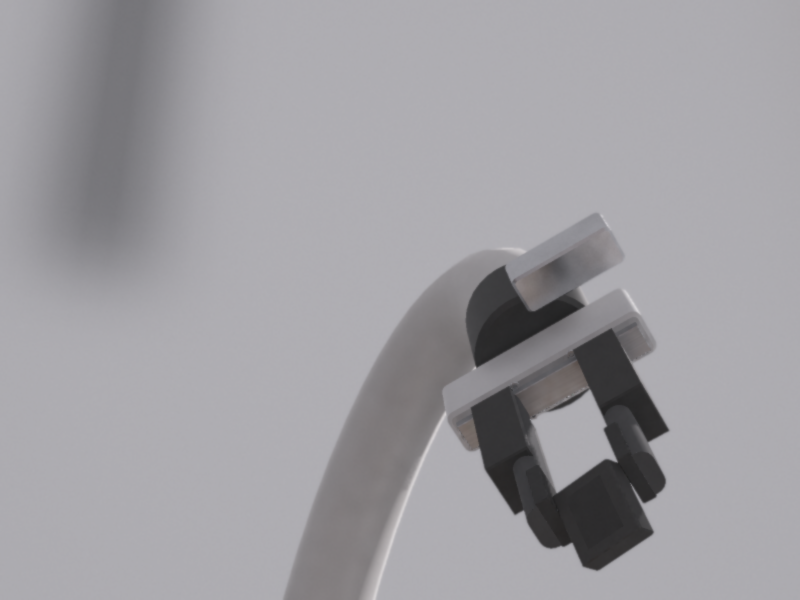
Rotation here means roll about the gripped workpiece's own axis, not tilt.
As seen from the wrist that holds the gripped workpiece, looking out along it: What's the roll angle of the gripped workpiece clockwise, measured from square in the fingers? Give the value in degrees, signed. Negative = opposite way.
17.6
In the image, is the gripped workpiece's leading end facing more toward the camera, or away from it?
toward
